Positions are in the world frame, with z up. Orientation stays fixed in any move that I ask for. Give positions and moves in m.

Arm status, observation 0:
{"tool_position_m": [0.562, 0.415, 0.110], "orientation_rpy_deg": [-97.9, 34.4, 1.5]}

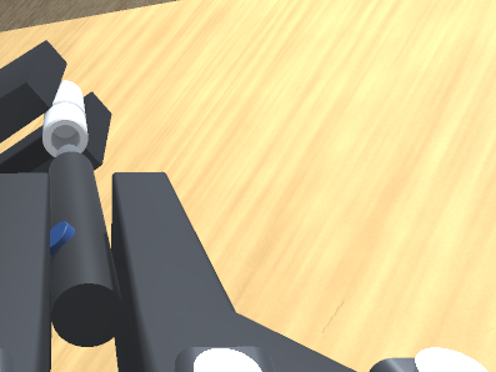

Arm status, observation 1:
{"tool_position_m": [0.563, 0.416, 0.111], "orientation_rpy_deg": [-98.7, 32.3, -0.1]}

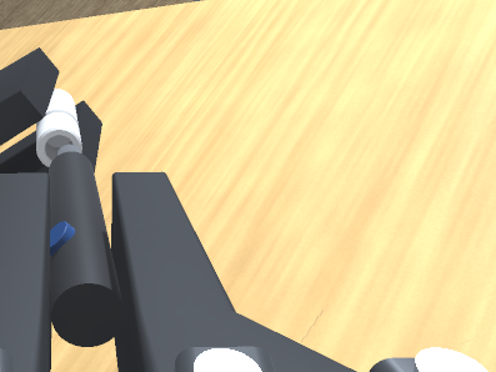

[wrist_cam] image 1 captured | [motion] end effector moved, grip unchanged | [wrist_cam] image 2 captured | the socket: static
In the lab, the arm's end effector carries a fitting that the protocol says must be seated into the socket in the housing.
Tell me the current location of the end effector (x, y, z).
[0.563, 0.416, 0.111]
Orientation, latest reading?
[-98.7, 32.3, -0.1]
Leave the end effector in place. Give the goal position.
[0.563, 0.416, 0.111]
